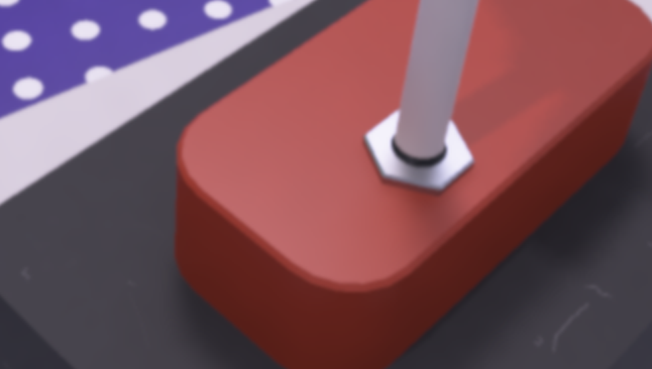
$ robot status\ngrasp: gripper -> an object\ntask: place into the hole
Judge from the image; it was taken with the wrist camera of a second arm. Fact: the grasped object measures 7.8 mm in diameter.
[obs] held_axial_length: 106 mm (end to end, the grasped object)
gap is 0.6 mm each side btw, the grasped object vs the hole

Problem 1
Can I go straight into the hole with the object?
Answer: Yes. It's lined up and straight, so push it straight in.
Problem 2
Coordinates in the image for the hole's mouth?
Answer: x=419, y=146
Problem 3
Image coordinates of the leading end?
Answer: x=419, y=139
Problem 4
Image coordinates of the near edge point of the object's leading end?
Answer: x=415, y=156
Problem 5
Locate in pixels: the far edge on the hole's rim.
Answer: x=423, y=126
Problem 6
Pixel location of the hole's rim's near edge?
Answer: x=414, y=166
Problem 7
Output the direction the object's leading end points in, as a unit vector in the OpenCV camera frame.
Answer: [-0.03, 0.76, 0.65]
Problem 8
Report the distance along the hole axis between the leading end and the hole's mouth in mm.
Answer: 1.4 mm
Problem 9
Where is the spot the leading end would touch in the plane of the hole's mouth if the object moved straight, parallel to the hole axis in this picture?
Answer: x=418, y=145
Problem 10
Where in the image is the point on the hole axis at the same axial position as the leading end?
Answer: x=420, y=140
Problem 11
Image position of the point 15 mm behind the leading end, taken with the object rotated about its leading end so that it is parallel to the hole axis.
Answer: x=434, y=68
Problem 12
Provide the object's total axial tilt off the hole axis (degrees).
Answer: 0 degrees
